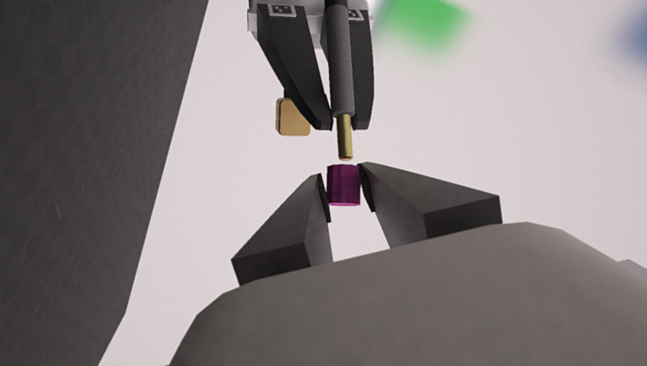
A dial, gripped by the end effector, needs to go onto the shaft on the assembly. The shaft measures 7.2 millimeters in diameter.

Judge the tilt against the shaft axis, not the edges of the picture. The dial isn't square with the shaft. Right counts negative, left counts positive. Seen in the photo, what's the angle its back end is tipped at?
5°

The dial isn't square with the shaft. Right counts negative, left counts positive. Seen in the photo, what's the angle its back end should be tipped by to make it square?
-5°

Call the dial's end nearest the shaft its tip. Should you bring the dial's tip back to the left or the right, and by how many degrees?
The left, 5°

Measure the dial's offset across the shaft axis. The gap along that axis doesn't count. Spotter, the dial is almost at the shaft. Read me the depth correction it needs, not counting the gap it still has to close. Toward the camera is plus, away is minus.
-3.1 mm

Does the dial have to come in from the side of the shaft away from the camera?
No

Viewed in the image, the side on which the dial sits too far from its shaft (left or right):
Left

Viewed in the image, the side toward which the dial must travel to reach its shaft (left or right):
Right
